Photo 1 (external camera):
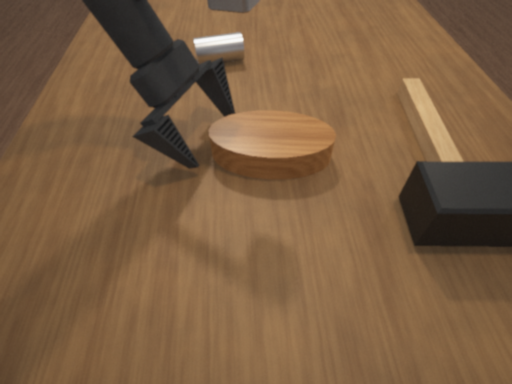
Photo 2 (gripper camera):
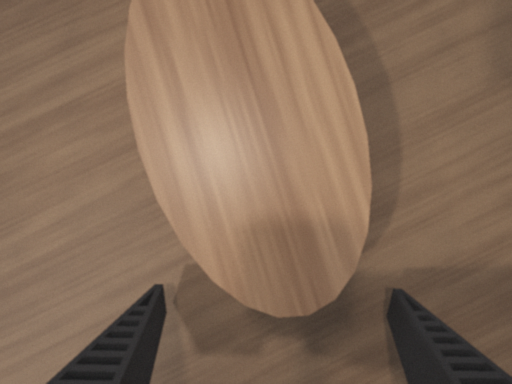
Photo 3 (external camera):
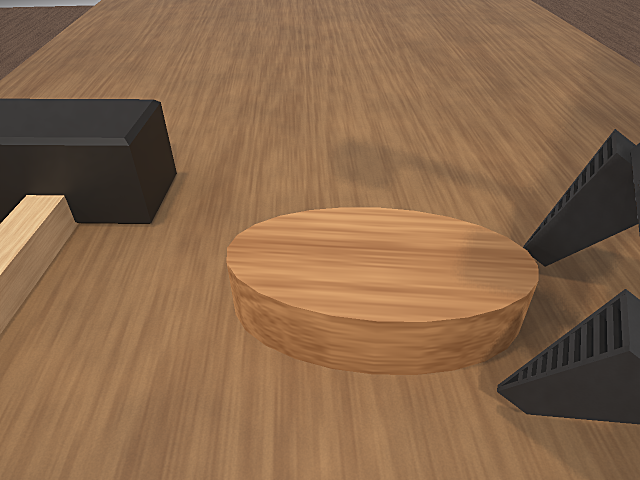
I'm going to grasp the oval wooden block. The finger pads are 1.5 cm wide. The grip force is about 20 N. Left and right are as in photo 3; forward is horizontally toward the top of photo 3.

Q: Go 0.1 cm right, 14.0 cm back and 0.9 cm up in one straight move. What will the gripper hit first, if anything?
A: The steel rod
